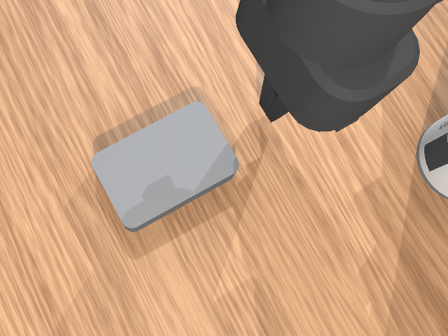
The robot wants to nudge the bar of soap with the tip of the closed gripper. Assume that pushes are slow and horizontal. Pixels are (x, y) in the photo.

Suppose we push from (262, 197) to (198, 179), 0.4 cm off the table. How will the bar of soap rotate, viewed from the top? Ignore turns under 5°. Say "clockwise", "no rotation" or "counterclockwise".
counterclockwise
